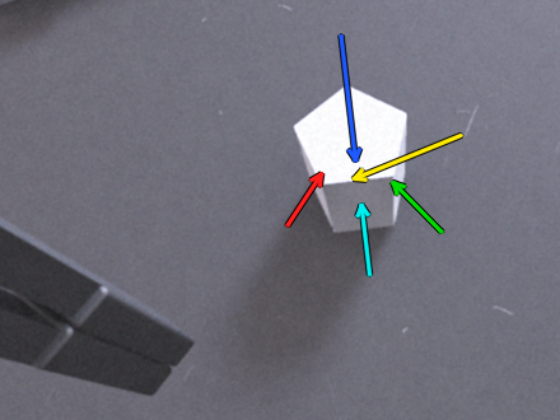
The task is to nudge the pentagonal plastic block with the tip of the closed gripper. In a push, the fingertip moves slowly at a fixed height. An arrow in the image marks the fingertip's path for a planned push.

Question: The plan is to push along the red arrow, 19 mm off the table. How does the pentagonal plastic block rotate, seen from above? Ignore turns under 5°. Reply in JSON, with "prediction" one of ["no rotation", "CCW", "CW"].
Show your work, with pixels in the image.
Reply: The push goes from [287, 225] to [321, 174].
In the image, it goes mostly up.
The center of mass is at [356, 166]. Projected to the push's height, it's at [357, 170].
The push's line passes left of the center of mass.
Pushing up, left of the center of mass, turns it clockwise.
Answer: {"prediction": "CW"}
